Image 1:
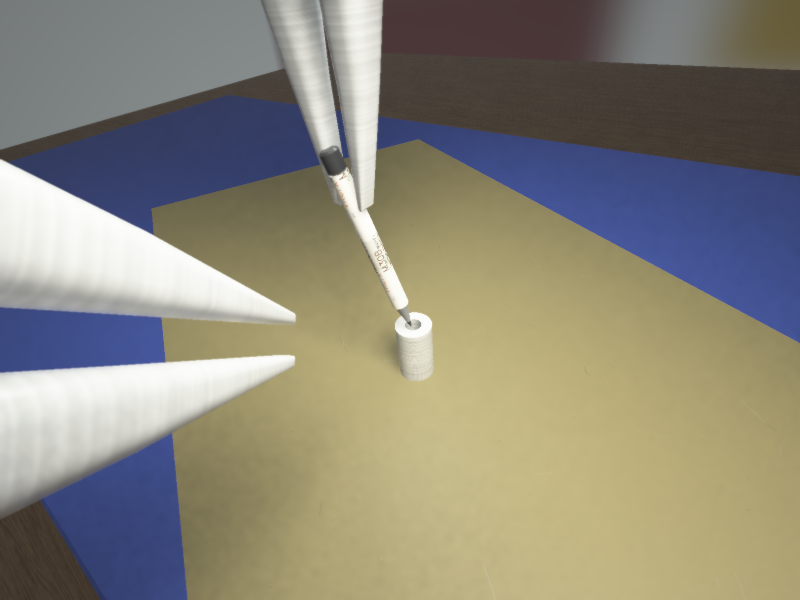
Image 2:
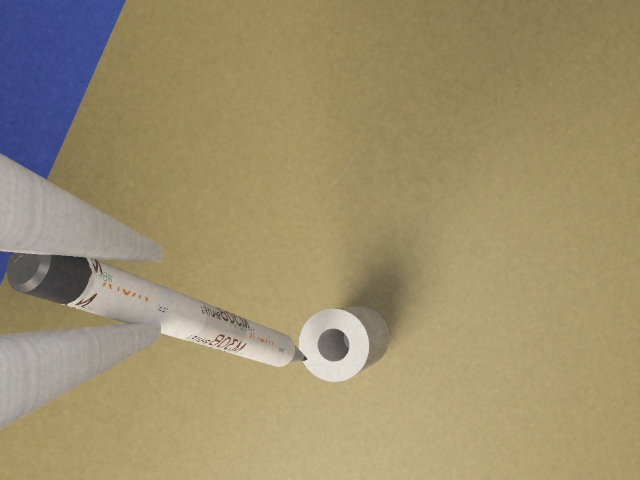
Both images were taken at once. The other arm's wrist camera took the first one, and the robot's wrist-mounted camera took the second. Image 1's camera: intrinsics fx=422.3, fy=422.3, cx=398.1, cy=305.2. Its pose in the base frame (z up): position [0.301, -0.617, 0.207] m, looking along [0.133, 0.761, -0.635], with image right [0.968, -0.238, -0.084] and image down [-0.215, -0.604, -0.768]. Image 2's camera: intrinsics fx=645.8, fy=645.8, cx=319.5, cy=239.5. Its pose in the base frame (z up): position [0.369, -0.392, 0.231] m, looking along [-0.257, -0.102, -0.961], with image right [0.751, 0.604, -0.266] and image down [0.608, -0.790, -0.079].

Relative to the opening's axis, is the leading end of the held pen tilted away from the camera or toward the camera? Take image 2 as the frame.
toward
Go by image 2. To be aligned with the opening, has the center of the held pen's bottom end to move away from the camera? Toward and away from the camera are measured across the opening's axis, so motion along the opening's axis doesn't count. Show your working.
Image 2: leading end at (306, 358), opening at (333, 345)
Image 1: leading end at (410, 325), opening at (413, 324)
Let g be the gap along the axis, d the offset away from image 2's camera, and s the offset downward in image 2
s ≈ 1.4 mm
In image 2 it looks 9.0 mm out along the axis: 0.26 g + 0.97 d - 0.01 s = 9.0
In image 1 it looks -0.6 mm out along the axis: 0.74 g - 0.63 d - 0.23 s = -0.6
Solving: g = 6.1 mm, d = 7.6 mm
So: no
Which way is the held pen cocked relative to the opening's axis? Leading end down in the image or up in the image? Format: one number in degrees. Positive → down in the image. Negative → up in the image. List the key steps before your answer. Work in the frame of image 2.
Leading end at (306, 358)
50 mm back along its center line: (216, 328)
If it were straight, that would be at (242, 380)
The difference has a component of 58.5 px up in the image
At about 4.42 px/mm, that's 58.5 / 4.42 = 13.2 mm
Its tail end leans asin(13.2 / 50) = 15° that way, so its leading end points down in the image
So: 15
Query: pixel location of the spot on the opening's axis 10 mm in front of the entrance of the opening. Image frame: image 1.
(412, 311)
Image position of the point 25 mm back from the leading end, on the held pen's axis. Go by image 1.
(395, 292)
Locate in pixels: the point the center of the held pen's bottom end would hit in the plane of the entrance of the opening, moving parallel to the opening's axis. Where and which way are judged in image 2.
(311, 356)
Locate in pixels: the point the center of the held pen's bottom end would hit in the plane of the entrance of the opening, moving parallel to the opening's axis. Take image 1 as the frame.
(411, 333)
